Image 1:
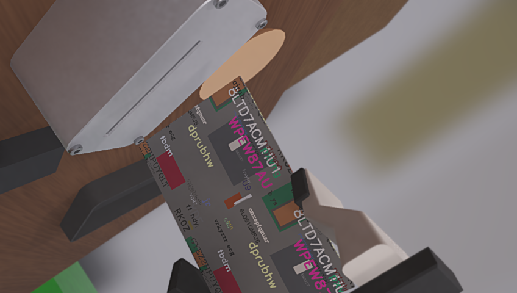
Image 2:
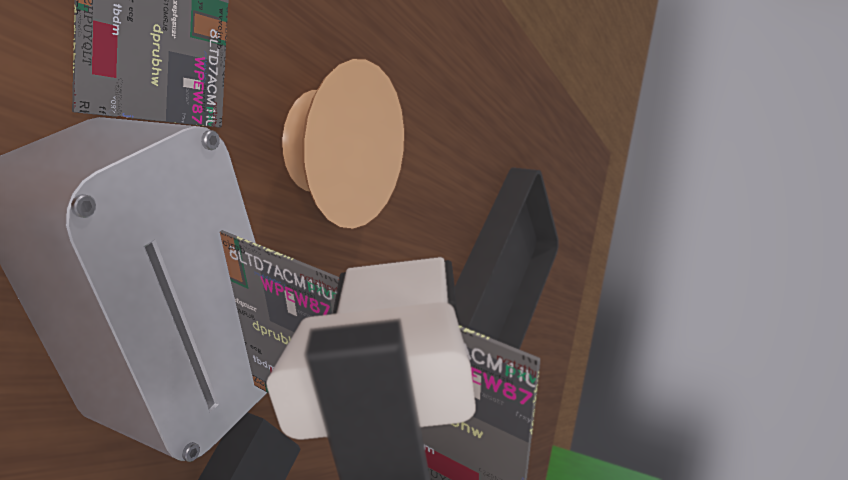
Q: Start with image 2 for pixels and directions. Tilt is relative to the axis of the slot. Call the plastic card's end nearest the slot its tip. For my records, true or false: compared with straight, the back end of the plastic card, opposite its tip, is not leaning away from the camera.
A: False

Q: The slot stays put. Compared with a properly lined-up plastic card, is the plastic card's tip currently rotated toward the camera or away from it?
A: The tip is rotated 4° toward the camera.

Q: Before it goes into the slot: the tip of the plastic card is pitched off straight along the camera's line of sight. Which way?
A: Toward the lens

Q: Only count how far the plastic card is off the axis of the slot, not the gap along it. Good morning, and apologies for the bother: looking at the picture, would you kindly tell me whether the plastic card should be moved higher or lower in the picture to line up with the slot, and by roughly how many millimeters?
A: Lower, by 8.8 mm

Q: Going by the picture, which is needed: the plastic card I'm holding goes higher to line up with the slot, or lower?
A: lower

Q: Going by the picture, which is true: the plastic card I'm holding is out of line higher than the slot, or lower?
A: higher

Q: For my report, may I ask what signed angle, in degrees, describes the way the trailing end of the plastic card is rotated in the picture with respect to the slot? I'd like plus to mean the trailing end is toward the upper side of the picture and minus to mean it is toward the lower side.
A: -8°

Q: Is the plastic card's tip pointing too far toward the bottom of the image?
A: No

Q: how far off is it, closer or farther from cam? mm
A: farther, 4.2 mm

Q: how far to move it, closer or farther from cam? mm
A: closer, 4.2 mm
